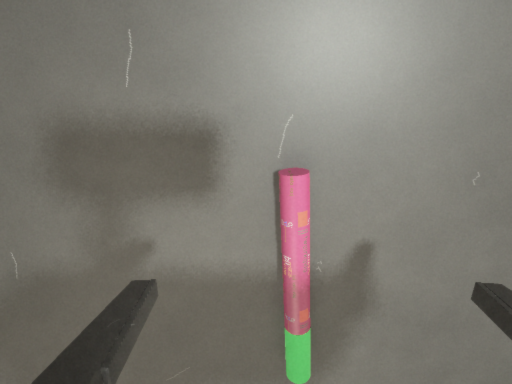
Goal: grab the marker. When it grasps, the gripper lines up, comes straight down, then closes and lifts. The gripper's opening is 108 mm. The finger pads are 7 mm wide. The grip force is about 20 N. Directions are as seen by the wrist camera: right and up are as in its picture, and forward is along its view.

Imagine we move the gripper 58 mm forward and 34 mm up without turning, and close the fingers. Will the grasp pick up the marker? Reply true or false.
true

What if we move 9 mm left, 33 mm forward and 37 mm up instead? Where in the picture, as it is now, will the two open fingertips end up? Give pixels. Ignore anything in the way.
[161, 183] and [399, 185]

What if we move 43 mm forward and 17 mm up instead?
[186, 224] and [407, 226]

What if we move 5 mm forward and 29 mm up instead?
[162, 202] and [461, 204]
